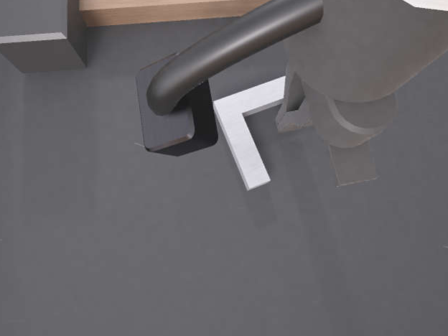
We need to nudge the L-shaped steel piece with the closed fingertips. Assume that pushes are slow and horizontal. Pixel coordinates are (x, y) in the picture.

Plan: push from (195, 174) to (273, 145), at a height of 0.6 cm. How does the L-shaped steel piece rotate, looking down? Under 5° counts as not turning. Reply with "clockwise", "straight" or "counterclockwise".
counterclockwise
